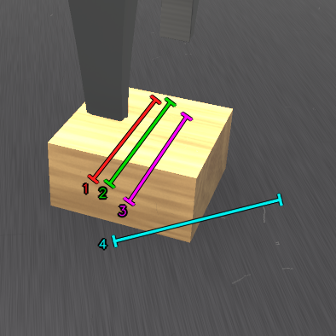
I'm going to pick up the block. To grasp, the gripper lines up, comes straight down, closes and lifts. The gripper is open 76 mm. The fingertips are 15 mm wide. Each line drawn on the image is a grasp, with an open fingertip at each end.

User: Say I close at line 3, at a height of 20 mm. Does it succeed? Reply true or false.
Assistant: true
